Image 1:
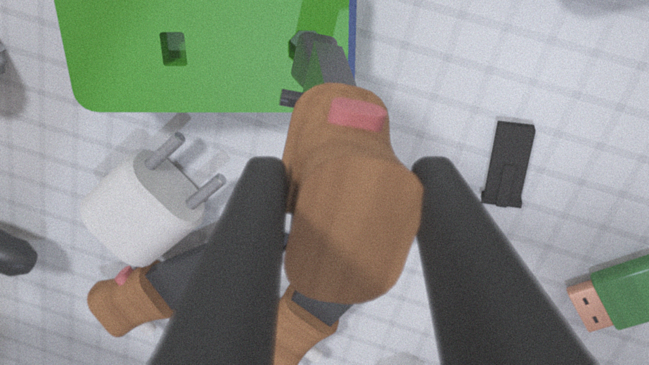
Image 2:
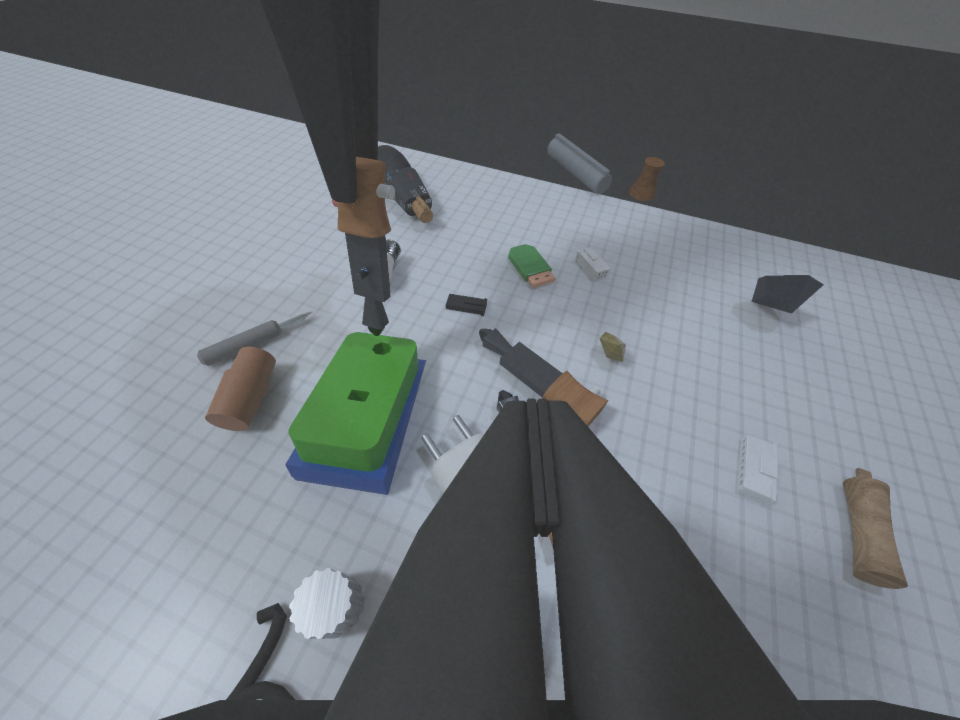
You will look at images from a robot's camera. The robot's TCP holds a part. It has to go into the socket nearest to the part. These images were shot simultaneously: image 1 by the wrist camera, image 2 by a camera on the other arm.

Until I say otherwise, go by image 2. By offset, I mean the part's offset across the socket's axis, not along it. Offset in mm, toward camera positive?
-2 mm
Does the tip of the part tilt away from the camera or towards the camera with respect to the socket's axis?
towards
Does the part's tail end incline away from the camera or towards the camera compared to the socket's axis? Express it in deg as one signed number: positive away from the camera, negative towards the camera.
4.2
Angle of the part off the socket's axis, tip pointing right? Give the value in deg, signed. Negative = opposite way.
-2.0
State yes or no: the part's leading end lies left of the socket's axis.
yes
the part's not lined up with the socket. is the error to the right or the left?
to the left
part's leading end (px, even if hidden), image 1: x=312, y=50
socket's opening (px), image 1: x=307, y=49
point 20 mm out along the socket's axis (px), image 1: x=305, y=73
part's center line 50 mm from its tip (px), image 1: x=329, y=127
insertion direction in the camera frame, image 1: [0.00, -0.48, 0.88]
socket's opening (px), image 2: x=382, y=348
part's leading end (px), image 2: x=377, y=334
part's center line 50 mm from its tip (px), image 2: x=366, y=247
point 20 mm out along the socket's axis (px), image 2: x=377, y=320
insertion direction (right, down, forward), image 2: [-0.06, 0.73, 0.69]
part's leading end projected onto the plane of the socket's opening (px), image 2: x=378, y=345
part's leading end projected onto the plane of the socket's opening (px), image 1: x=312, y=40
